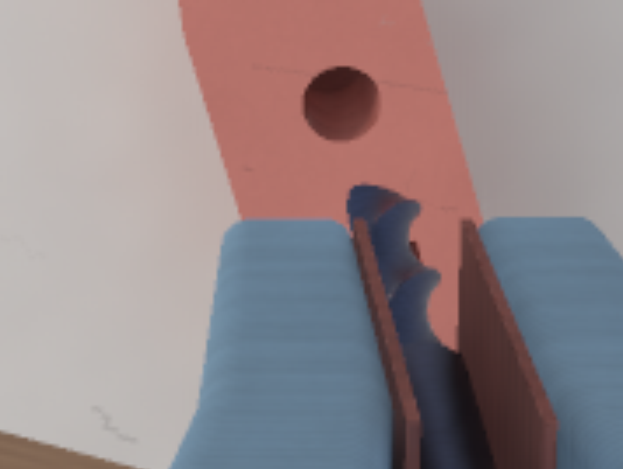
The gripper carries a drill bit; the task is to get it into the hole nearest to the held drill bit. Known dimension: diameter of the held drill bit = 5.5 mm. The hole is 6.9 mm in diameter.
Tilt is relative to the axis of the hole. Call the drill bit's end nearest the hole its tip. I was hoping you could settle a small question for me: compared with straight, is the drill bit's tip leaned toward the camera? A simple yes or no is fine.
No
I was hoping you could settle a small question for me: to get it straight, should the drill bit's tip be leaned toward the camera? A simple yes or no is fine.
Yes
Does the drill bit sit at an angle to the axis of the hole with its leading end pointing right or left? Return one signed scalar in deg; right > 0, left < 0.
+1
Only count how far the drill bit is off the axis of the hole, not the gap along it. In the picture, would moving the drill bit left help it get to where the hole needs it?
Yes
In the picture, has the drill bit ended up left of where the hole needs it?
No
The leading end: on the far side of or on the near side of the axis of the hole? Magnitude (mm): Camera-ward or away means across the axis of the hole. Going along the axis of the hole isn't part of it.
0.1 mm to the near side
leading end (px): (382, 203)
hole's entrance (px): (341, 104)
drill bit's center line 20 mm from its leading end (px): (406, 305)
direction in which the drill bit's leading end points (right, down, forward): [0.03, -0.23, 0.97]
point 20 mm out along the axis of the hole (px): (364, 182)
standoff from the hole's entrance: 25.6 mm
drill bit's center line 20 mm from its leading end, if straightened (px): (415, 310)
